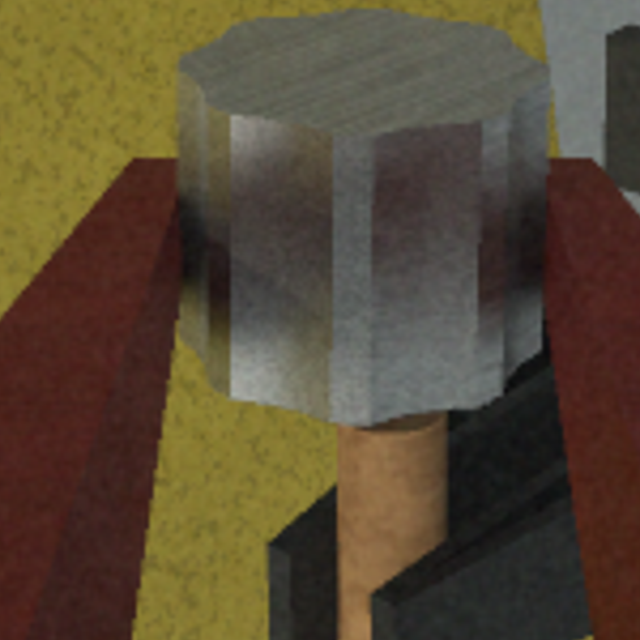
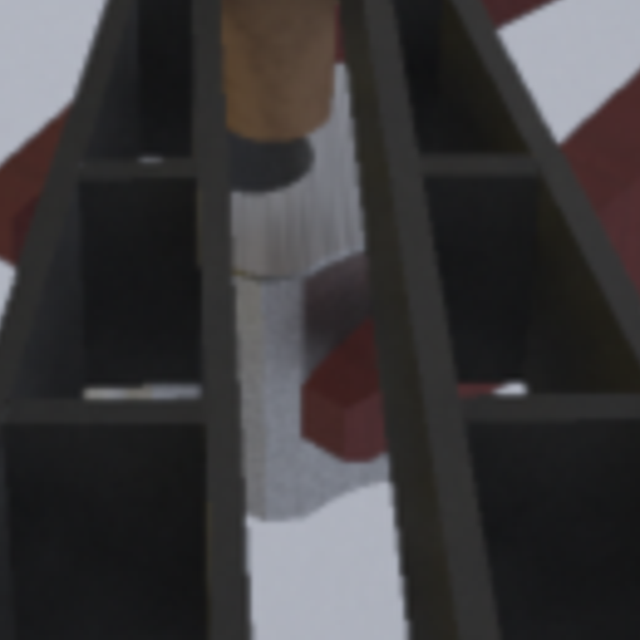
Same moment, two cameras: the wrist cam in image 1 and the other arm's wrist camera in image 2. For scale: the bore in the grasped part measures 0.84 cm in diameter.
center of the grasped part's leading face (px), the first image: [360, 339]
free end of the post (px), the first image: [390, 407]
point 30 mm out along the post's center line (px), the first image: [386, 19]
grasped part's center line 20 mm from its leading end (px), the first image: [363, 81]
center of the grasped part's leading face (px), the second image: [253, 156]
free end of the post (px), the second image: [272, 104]
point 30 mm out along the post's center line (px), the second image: [268, 440]
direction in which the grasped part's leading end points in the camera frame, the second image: [-0.05, -0.87, -0.49]
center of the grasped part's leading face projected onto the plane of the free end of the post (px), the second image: [254, 87]
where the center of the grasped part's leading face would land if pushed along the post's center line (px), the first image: [361, 412]

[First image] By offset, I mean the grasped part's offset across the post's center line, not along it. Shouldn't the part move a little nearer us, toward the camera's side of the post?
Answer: No

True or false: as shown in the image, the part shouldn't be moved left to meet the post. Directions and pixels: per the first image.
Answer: True
